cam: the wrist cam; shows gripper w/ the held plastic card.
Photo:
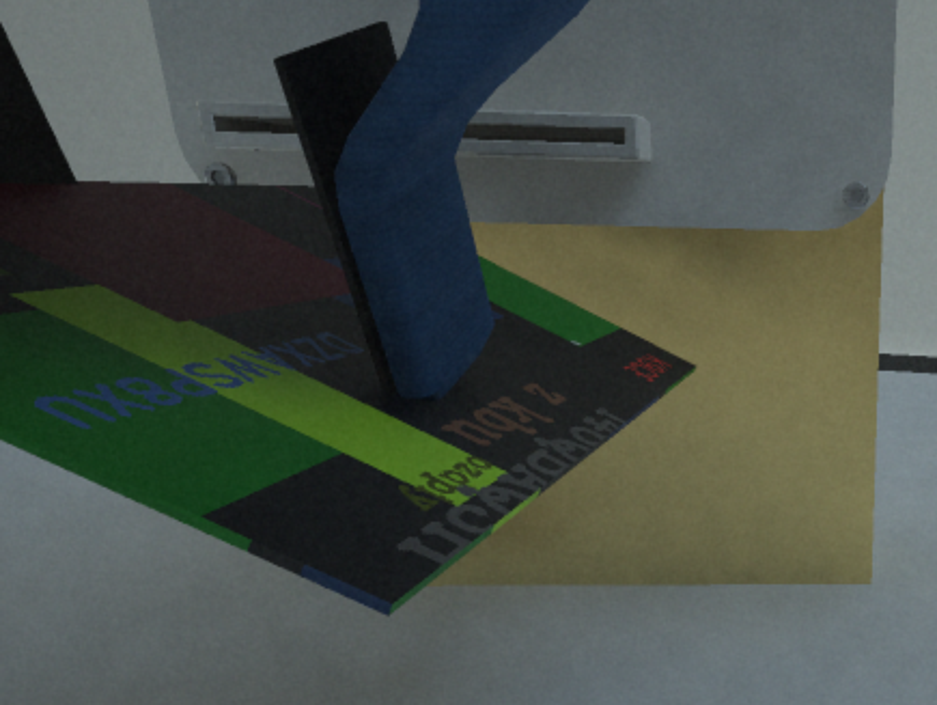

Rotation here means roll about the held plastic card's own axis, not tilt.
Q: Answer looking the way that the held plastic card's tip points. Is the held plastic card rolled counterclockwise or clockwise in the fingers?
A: Clockwise
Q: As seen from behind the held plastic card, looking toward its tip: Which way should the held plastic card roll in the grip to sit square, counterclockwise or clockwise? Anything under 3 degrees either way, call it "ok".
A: Counterclockwise
